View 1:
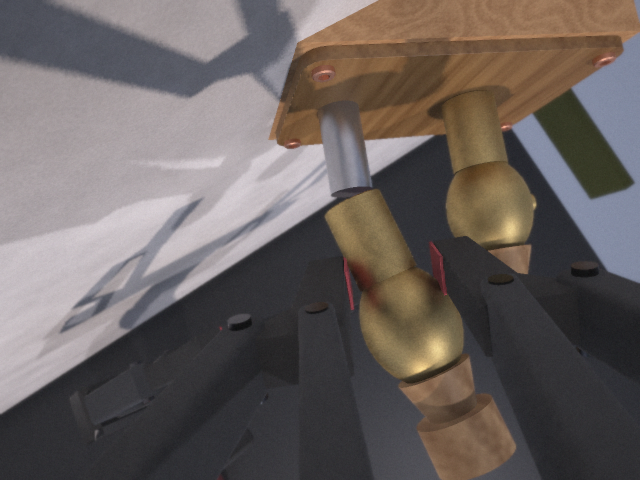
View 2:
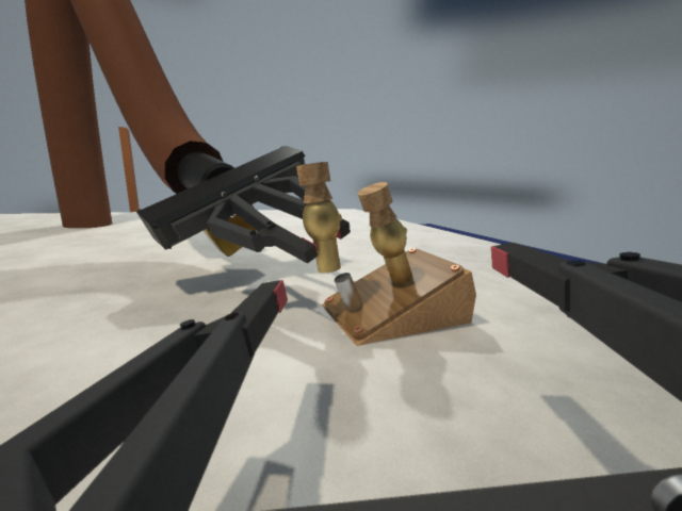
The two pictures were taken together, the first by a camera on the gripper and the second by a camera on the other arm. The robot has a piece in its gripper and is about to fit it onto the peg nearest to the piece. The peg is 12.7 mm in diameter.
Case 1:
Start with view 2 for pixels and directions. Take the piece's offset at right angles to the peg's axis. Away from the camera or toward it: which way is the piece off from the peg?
away

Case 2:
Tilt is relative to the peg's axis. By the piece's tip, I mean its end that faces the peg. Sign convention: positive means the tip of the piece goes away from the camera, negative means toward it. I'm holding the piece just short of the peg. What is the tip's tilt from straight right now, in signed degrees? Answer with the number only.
-9

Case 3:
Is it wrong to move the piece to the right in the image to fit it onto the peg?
No

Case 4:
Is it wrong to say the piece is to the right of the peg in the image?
Yes

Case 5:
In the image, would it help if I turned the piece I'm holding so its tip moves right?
Yes

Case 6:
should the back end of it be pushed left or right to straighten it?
left

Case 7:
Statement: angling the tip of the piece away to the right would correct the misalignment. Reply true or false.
true
